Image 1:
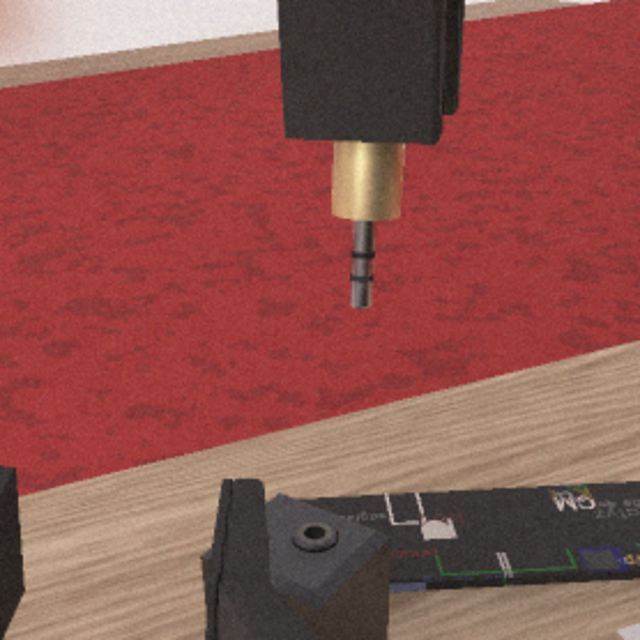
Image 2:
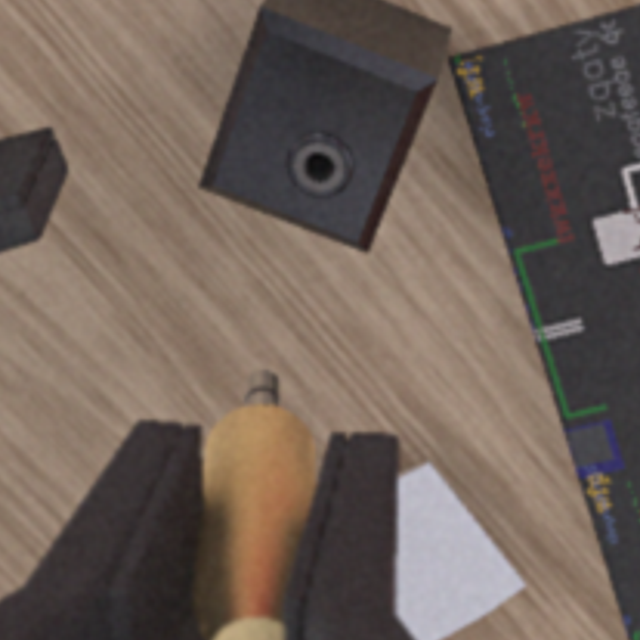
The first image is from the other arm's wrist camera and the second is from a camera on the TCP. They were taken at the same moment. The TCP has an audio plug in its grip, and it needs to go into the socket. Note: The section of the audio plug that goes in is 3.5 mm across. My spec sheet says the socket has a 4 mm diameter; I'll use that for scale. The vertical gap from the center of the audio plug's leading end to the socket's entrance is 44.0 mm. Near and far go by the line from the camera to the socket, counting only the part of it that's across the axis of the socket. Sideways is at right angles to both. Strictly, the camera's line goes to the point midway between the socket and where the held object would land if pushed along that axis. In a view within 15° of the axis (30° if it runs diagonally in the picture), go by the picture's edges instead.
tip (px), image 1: x=360, y=307
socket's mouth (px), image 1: x=314, y=532
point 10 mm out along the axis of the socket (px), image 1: x=313, y=486
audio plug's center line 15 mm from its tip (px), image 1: x=365, y=207
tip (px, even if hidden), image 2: x=262, y=382
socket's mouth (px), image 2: x=319, y=167
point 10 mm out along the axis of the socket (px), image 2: x=307, y=194
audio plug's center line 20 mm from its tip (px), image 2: x=259, y=485
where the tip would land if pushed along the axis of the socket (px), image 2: x=323, y=227
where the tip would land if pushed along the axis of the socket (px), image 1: x=359, y=537
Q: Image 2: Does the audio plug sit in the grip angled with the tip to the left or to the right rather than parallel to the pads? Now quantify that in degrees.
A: 9.1 deg left
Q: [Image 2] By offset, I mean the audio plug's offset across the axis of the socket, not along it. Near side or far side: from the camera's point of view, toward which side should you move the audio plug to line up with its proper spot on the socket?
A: Near side
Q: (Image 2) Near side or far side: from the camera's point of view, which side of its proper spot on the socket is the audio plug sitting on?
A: Far side
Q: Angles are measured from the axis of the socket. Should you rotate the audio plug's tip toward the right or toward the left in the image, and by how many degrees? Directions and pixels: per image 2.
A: Toward the right, 8.8°
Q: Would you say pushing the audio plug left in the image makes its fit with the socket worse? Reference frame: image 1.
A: No
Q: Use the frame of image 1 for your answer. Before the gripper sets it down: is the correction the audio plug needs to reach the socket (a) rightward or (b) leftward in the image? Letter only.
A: b
